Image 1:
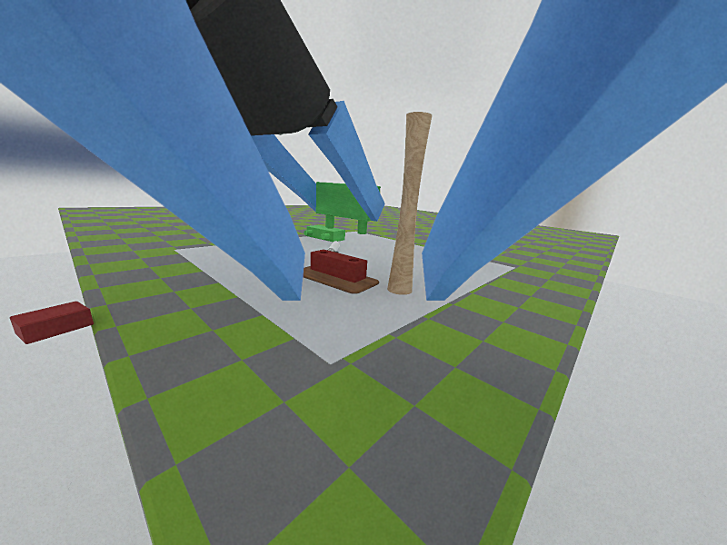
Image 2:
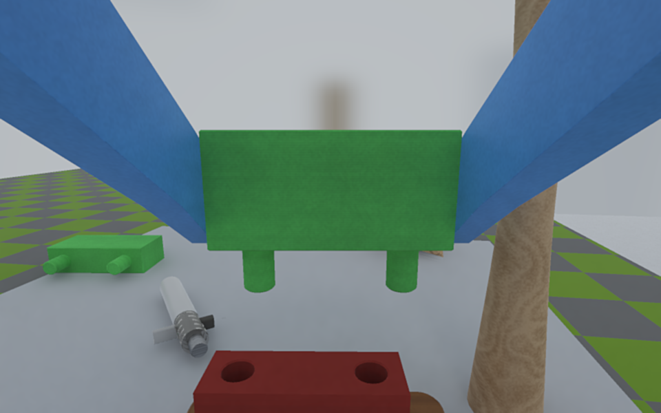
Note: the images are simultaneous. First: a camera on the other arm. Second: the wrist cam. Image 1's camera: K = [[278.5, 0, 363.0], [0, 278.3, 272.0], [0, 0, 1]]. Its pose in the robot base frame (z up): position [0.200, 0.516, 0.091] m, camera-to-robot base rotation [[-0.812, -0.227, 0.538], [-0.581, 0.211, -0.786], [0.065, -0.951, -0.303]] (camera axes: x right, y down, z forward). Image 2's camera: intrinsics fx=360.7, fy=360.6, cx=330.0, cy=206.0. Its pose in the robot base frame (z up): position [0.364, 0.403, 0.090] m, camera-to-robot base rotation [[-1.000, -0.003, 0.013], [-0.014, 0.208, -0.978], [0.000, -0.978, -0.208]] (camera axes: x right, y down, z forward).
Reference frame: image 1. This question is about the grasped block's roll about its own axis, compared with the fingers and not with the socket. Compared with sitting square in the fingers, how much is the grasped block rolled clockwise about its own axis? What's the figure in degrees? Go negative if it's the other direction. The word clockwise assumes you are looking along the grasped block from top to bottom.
0

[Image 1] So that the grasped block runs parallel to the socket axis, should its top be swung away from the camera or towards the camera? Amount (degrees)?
0°

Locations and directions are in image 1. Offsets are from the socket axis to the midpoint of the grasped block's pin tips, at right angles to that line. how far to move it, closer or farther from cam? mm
farther, 5 mm

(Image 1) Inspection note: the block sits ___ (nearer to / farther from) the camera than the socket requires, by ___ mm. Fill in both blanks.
Nearer to, 5 mm

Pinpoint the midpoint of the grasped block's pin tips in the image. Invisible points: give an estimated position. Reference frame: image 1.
(345, 230)

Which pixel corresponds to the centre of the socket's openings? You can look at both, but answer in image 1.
(338, 255)

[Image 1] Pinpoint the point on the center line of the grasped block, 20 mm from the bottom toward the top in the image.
(346, 209)

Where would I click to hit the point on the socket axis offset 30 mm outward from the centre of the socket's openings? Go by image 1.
(339, 225)

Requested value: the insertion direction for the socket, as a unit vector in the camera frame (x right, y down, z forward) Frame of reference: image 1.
[-0.06, 0.95, 0.30]

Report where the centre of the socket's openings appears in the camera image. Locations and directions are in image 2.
(304, 370)

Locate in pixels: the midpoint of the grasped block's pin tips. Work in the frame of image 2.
(330, 287)

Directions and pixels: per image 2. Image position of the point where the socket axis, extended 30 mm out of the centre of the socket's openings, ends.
(302, 273)

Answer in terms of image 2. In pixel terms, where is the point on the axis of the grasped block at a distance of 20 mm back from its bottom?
(330, 216)

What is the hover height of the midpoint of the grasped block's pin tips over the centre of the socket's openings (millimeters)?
26 mm

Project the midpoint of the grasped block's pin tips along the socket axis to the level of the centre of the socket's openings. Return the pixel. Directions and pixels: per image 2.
(330, 371)

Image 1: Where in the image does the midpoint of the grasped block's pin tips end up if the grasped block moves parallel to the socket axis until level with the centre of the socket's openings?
(344, 257)
